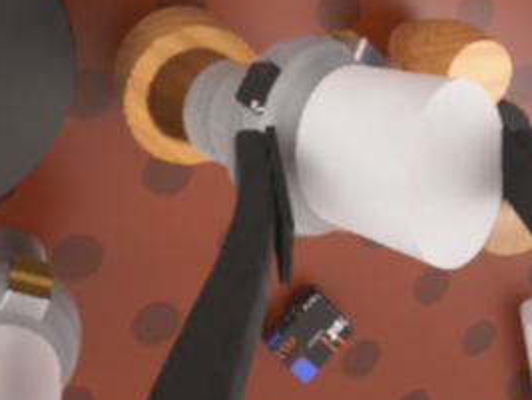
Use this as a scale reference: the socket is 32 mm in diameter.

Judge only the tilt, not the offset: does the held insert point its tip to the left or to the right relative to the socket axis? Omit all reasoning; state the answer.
left
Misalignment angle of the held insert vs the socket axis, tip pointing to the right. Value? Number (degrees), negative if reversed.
-21.4
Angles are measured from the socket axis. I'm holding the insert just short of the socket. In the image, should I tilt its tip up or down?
Up
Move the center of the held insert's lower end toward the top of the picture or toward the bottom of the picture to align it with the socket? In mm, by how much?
2.2 mm up
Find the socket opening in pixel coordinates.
(197, 96)
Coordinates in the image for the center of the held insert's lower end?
(221, 109)
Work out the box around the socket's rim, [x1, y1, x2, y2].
[148, 49, 244, 143]
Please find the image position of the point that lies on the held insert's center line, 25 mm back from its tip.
(277, 123)
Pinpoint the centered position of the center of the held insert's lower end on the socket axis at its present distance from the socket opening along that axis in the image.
(202, 104)
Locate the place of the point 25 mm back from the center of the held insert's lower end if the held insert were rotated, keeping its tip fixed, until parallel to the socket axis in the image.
(248, 145)
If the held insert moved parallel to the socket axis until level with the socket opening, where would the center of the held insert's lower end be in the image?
(215, 101)
